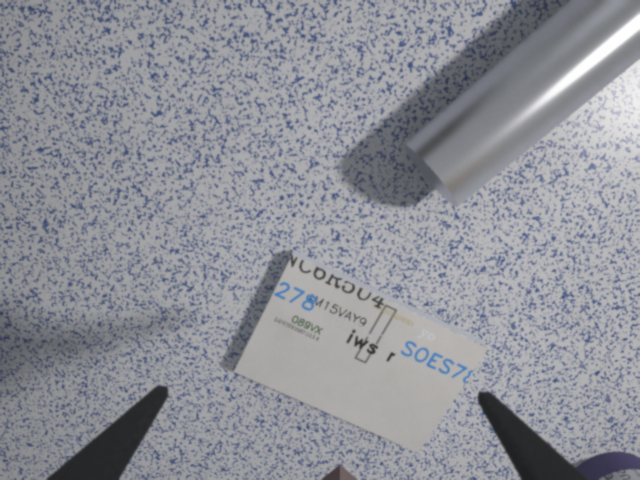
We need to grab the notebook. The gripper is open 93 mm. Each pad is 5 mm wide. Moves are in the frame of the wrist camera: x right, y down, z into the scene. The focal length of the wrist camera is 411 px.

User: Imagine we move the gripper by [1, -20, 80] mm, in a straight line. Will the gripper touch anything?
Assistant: No.

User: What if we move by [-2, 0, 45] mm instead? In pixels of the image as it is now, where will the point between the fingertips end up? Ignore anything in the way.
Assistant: [317, 353]

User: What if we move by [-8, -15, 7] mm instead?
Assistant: [296, 338]

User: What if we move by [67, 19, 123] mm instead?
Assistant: [432, 349]

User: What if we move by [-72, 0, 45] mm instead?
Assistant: [145, 353]

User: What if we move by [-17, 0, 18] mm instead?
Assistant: [274, 374]

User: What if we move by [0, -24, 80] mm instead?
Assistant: [321, 284]

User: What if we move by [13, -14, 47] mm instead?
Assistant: [351, 317]
